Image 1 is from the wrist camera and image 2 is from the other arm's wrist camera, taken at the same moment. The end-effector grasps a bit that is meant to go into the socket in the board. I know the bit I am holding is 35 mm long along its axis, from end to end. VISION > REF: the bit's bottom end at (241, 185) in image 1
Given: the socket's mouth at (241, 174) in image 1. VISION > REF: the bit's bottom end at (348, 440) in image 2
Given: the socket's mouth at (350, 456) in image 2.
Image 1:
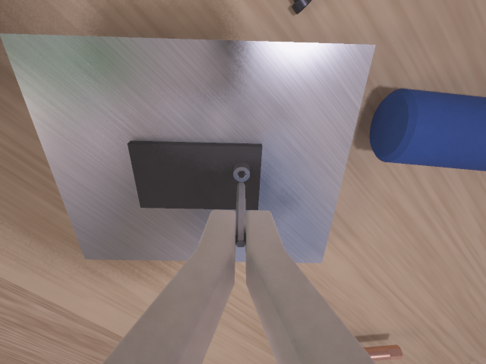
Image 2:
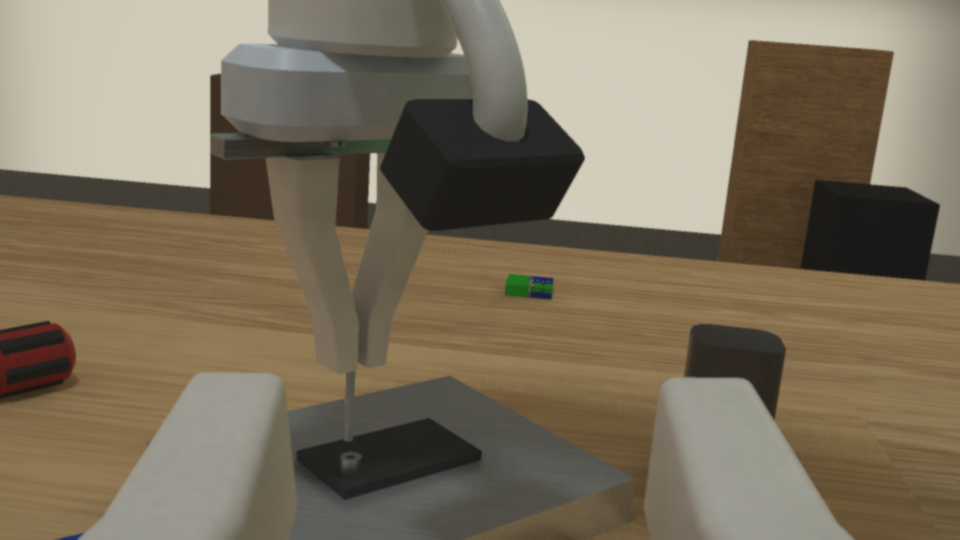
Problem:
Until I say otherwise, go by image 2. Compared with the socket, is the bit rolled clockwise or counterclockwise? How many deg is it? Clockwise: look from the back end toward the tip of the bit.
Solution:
Unclear from this view: somewhere between 12° clockwise and 21° counterclockwise. A closer look or another angle would help.
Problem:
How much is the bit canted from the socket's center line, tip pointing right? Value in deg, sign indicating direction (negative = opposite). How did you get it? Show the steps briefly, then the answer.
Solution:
Tip at (348, 440)
20 mm back along its center line: (350, 385)
If it were straight, that would be at (350, 385)
The difference has a component of 0.0 px left
At about 3.02 px/mm, that's 0.0 / 3.02 = 0.0 mm
Its back end leans asin(0.0 / 20) = 0° that way
Answer: 0
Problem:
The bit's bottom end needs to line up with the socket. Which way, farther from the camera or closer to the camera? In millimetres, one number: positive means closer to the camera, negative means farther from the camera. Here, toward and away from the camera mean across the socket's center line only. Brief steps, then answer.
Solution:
Image 2: tip at (348, 440), socket at (350, 456)
Image 1: tip at (241, 185), socket at (241, 174)
Let g be the gap along the axis, d the offset away from image 2's camera, and s the offset to the right in image 2
s ≈ -1.1 mm
In image 2 it looks 5.4 mm out along the axis: 0.9 g + 0.45 d = 5.4
In image 1 it looks -0.2 mm across the axis (right is positive): -0.54 d - 0.84 s = -0.2
Solving: g = 5.0 mm, d = 2.1 mm
Answer: 2.1
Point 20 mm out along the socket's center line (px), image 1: (241, 200)
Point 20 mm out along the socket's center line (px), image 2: (353, 401)
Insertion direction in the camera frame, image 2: [-0.07, 0.96, 0.26]
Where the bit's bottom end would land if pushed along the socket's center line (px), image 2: (347, 453)
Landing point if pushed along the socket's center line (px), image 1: (241, 179)
